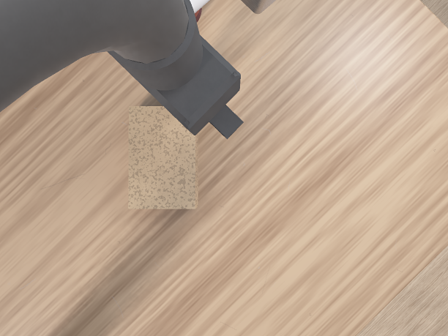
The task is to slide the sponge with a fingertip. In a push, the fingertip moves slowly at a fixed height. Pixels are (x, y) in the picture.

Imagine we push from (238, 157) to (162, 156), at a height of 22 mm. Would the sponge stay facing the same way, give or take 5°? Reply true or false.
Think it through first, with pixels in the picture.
In the picture, it goes mostly left.
The center of mass is at (164, 157).
The push's line passes through the center of mass.
Pushing left, through the center of mass, slides it with almost no turn.
Answer: true
